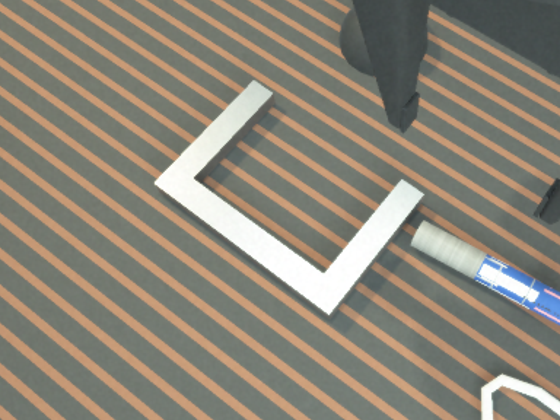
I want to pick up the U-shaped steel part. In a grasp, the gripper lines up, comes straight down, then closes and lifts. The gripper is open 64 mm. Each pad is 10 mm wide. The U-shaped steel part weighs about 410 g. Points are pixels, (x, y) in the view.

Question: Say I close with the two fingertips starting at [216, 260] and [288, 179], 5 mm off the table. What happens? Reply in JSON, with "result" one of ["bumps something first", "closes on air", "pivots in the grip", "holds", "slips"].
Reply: {"result": "holds"}
